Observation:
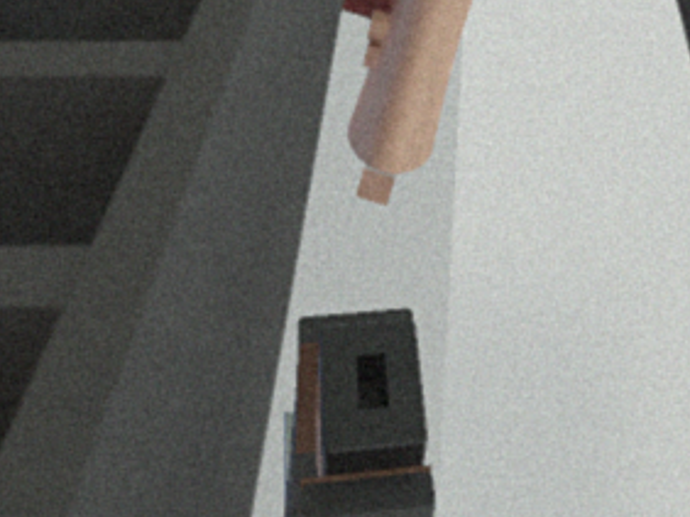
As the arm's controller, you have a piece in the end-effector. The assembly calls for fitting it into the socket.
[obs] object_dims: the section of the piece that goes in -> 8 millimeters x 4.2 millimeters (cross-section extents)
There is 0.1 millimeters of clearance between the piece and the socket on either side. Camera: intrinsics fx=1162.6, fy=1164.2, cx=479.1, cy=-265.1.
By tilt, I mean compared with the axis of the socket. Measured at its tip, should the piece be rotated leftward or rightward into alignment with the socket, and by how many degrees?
Rightward, 9°
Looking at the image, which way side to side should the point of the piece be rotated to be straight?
Right
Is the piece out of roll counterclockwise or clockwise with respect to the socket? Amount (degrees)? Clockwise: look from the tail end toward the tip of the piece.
Clockwise, 19°
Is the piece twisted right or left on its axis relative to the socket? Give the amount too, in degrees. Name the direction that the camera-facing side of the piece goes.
Left, 19°
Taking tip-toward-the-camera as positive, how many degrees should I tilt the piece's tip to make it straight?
-10 degrees
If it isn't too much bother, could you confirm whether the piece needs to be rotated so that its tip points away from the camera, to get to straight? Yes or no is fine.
Yes
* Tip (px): (377, 181)
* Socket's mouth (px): (372, 381)
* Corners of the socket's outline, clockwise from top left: (355, 355), (385, 352), (389, 407), (358, 410)
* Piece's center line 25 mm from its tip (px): (424, 22)
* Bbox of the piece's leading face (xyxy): [355, 155, 399, 207]
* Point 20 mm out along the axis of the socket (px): (379, 301)
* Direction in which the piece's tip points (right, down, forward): [-0.26, 0.90, 0.34]
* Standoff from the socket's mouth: 46 mm
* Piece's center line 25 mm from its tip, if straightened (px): (388, 43)
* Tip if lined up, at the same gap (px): (389, 181)
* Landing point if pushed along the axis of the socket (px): (362, 381)
